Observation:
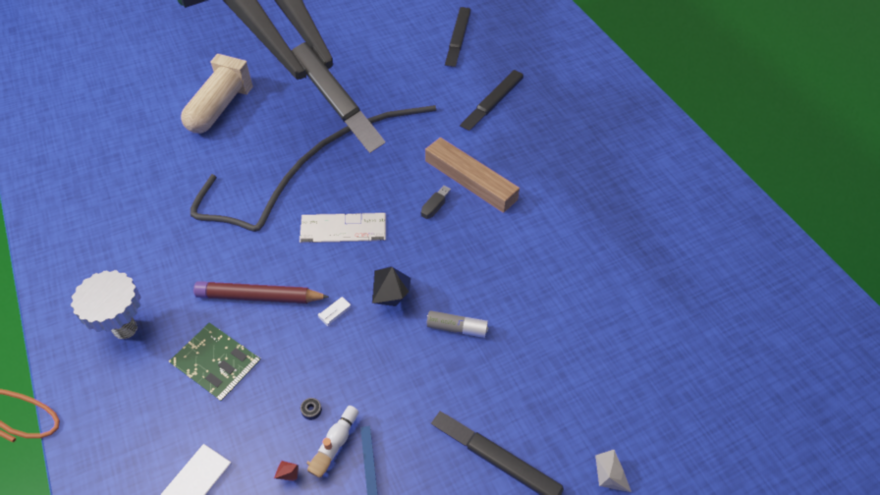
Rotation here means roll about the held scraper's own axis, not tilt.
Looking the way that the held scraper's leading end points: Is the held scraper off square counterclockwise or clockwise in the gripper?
Clockwise
